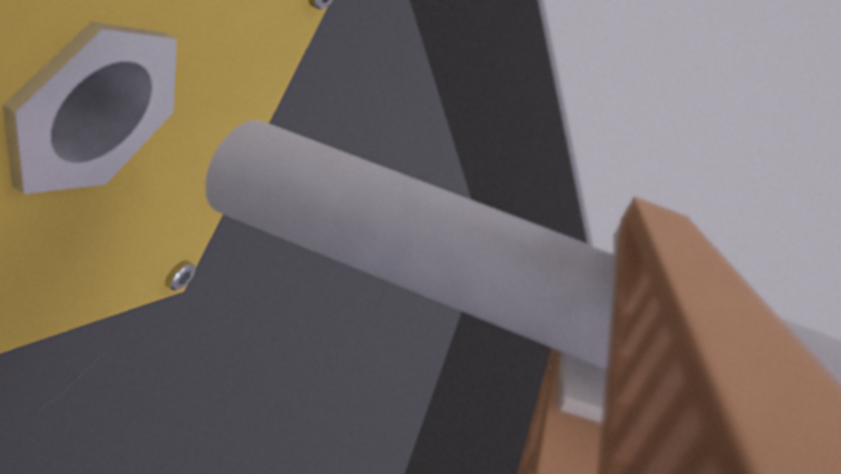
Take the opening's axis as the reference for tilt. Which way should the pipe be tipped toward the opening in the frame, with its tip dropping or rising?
rising
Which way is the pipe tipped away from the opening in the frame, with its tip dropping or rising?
dropping
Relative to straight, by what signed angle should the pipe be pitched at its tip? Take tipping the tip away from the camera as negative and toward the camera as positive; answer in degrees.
+7°
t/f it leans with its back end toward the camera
true
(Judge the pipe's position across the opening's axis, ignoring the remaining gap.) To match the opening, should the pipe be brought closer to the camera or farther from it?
Closer
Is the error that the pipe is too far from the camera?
Yes
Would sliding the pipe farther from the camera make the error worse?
Yes
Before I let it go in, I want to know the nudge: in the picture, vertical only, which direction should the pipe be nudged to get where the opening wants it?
Down
